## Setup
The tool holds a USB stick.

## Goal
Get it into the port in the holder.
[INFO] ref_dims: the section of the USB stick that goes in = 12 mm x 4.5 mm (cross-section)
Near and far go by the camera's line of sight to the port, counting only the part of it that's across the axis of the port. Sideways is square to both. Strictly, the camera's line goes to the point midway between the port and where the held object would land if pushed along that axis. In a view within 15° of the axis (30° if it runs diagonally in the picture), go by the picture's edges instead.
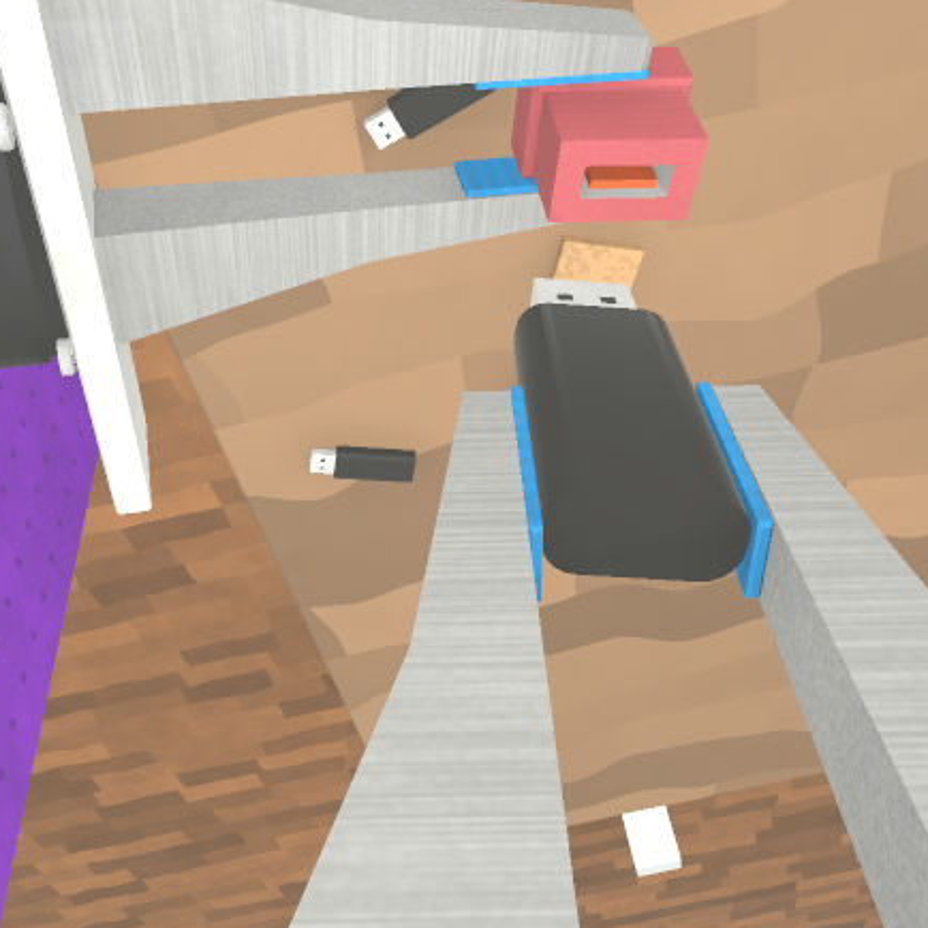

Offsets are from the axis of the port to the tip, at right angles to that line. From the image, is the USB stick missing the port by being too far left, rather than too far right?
Yes

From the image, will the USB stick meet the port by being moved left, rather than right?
No

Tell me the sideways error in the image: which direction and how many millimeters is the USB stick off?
Left, 11.0 mm

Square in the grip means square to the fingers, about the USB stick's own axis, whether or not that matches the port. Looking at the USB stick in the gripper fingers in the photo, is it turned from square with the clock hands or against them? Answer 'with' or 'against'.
with

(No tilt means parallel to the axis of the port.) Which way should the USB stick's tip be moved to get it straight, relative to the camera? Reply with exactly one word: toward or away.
toward

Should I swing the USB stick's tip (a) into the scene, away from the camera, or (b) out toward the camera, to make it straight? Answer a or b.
b
